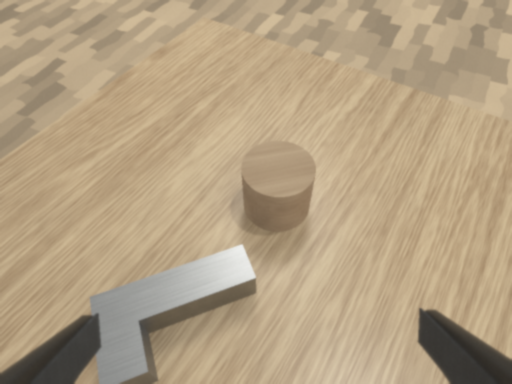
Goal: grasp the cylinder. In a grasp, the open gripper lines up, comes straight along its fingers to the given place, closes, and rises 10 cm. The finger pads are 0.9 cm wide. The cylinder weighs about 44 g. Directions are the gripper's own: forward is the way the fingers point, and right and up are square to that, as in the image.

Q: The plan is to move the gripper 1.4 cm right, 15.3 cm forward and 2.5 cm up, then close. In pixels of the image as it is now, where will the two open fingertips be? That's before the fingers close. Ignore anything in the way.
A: (215, 177) and (338, 175)

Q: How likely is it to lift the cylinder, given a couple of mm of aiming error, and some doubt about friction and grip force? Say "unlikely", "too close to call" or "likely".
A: likely

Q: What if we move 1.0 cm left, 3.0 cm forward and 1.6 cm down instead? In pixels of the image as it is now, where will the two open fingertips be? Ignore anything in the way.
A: (111, 330) and (348, 326)

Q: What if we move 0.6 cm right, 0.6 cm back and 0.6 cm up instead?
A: (113, 320) and (457, 314)

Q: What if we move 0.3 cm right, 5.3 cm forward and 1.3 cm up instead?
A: (162, 231) and (367, 227)

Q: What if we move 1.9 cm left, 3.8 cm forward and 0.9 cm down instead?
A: (92, 301) and (317, 298)

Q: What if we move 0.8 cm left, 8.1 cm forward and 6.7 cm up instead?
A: (147, 99) and (327, 96)

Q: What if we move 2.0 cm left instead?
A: (23, 331) and (341, 326)
